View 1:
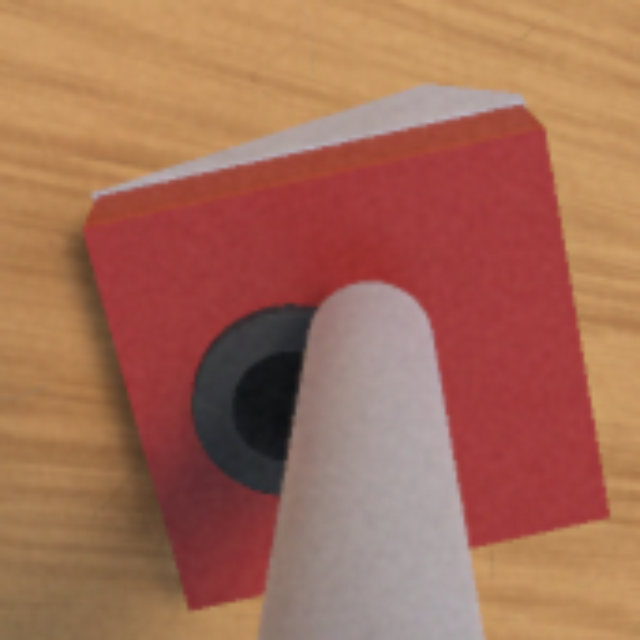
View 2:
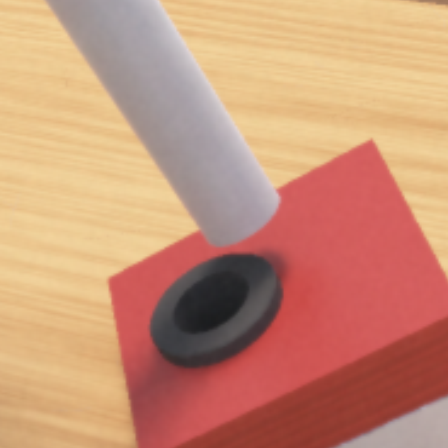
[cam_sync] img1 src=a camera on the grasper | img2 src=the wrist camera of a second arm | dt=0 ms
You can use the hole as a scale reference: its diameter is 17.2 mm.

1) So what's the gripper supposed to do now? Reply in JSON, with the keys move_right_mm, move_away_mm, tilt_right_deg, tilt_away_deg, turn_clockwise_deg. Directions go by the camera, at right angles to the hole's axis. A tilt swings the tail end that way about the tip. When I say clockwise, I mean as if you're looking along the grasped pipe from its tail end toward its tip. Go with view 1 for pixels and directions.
{"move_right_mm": -12.1, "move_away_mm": 11.1, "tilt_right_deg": 4, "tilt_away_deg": 6, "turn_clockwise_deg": 0}
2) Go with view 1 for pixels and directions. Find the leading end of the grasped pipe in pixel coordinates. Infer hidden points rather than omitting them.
(370, 342)
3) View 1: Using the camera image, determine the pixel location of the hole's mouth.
(291, 407)
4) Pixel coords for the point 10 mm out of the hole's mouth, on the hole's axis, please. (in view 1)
(293, 436)
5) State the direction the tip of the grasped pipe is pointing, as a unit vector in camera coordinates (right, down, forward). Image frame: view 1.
[0.00, -0.20, 0.98]
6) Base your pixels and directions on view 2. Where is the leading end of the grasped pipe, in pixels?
(242, 217)
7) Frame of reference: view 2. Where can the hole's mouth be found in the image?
(210, 302)
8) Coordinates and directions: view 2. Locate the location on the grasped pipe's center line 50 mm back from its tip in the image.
(107, 8)
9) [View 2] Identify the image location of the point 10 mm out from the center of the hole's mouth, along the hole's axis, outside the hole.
(188, 267)
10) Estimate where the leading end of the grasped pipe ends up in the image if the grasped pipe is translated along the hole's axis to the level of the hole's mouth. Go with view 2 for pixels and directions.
(258, 245)
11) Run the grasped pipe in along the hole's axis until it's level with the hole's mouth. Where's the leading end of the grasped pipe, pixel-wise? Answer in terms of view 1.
(366, 323)
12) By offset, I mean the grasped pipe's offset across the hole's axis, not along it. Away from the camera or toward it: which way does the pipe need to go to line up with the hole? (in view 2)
toward
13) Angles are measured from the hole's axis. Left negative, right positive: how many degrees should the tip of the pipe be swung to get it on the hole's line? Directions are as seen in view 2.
-2°
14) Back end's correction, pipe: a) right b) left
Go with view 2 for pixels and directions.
a
